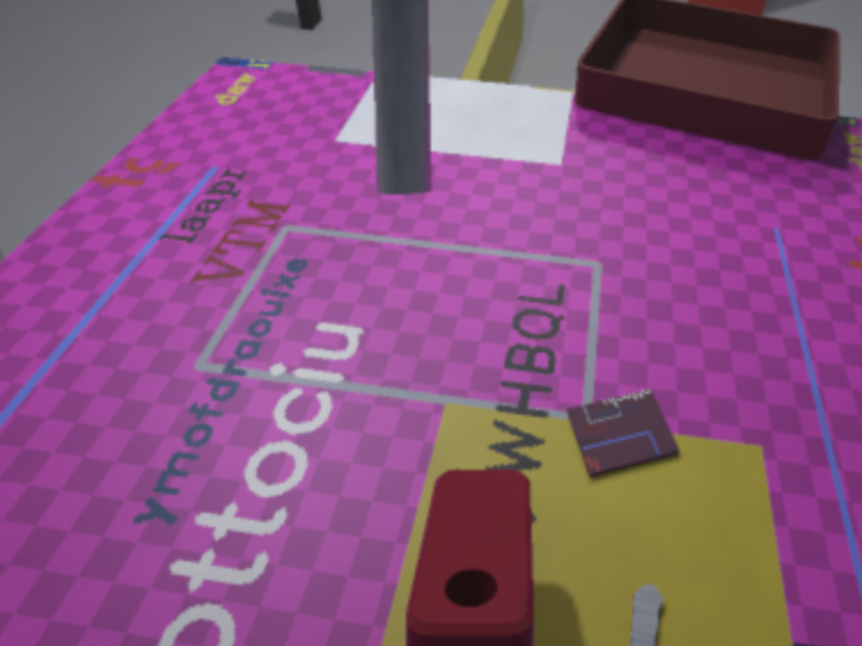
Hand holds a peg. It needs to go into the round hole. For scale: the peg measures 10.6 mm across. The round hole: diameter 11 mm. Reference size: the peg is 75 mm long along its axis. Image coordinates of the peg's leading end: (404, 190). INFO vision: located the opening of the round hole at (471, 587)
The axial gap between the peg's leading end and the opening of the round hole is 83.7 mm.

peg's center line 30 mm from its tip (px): (401, 35)
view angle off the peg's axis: 83°
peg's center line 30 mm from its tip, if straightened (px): (405, 35)
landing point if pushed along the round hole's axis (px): (402, 590)

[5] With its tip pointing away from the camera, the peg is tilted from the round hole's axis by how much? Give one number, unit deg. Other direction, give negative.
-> 0

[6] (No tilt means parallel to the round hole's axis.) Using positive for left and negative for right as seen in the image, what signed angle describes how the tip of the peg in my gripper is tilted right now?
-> -2°
